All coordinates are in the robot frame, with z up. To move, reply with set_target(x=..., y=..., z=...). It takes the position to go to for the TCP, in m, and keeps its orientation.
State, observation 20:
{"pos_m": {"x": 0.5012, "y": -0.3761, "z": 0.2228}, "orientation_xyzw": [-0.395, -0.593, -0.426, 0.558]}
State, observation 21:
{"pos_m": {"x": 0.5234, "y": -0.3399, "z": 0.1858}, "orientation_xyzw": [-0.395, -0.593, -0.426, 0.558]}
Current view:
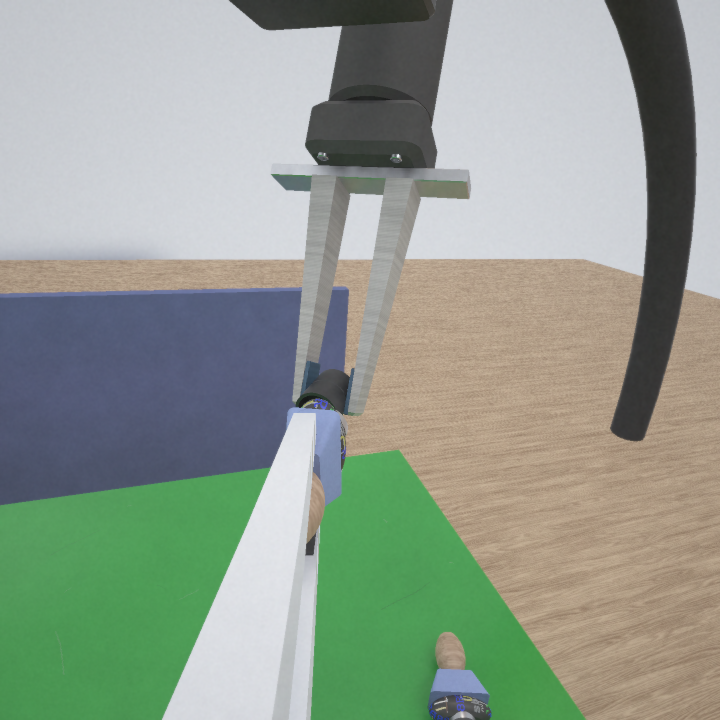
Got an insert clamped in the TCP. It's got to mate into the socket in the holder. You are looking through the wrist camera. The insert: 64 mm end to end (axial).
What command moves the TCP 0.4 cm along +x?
set_target(x=0.5274, y=-0.3399, z=0.1858)
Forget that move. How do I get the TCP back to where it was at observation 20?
set_target(x=0.5012, y=-0.3761, z=0.2228)
